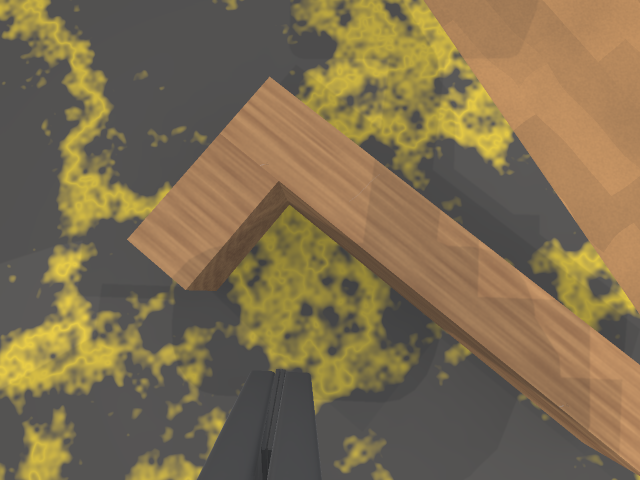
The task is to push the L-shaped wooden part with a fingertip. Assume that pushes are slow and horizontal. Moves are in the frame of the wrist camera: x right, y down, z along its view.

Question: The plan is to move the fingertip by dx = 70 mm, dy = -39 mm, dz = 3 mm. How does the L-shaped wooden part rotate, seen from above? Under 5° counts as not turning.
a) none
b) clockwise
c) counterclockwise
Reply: c
